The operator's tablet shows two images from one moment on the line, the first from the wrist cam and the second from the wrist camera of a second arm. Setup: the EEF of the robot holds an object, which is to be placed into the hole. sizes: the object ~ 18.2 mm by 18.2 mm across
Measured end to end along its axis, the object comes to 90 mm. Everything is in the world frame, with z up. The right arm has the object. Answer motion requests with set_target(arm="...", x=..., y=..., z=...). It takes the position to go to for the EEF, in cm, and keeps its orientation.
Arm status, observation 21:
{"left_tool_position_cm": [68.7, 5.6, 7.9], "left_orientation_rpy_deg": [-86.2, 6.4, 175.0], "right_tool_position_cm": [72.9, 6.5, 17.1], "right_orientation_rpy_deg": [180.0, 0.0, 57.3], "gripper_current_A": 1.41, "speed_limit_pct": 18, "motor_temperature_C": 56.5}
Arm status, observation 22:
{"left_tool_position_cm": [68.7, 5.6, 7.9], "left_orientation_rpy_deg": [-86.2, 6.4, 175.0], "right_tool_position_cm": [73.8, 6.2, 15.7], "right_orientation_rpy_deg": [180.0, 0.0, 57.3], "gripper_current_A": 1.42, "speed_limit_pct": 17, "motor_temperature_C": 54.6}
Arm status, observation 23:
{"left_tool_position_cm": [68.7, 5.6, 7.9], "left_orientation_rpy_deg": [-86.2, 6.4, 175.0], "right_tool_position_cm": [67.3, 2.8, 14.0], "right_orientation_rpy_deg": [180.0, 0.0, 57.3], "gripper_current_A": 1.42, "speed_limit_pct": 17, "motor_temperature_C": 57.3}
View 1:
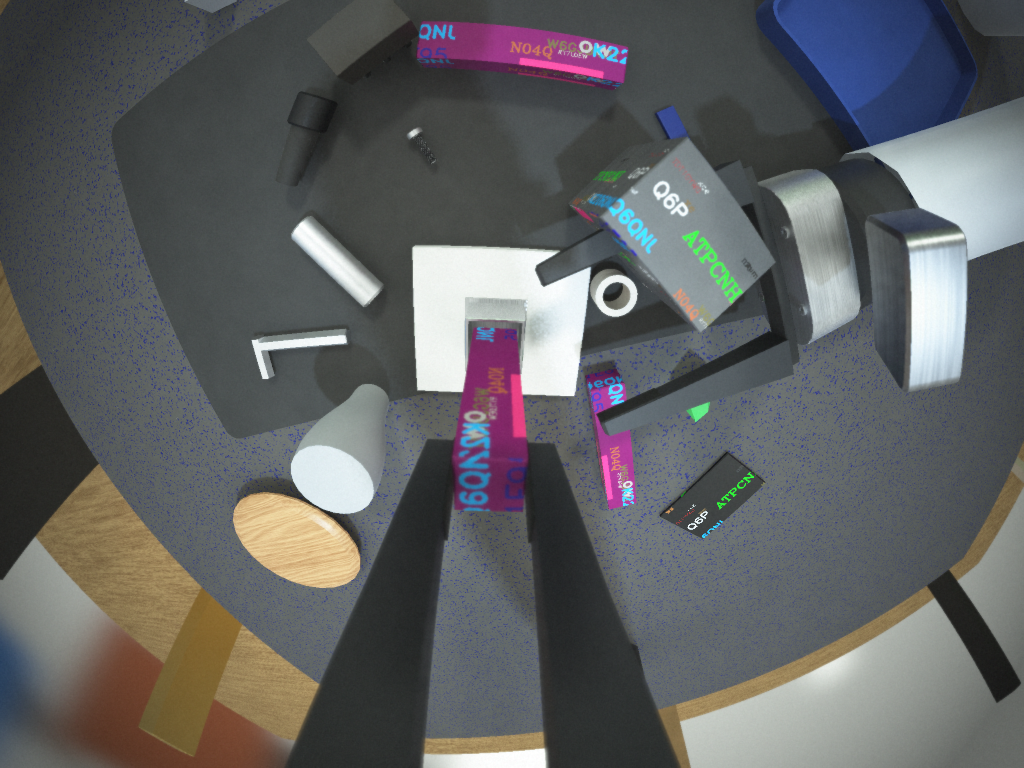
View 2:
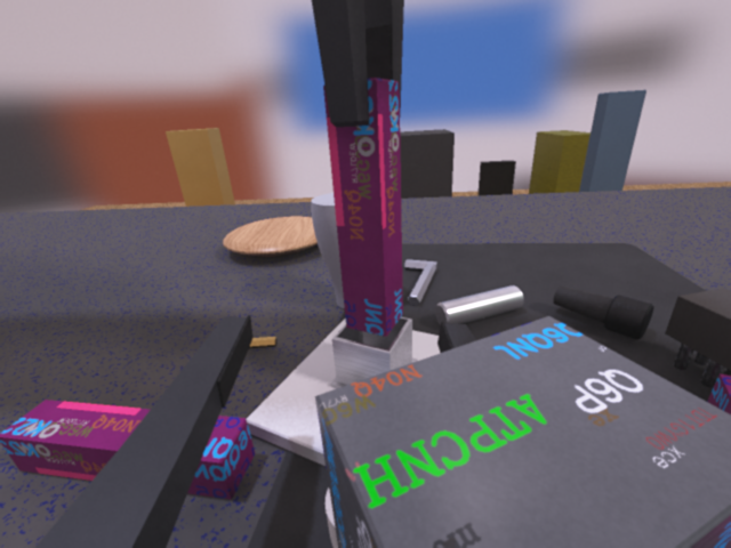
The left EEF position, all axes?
[68.7, 5.6, 7.9]

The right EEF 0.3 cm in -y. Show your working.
Now at [67.3, 2.8, 14.0]
Move by [0.0, -0.3, 0.0]
x: 67.3 + 0.0 = 67.3
y: 2.8 - 0.3 = 2.5
z: 14.0 + 0.0 = 14.0
So: set_target(arm="right", x=67.3, y=2.5, z=14.0)
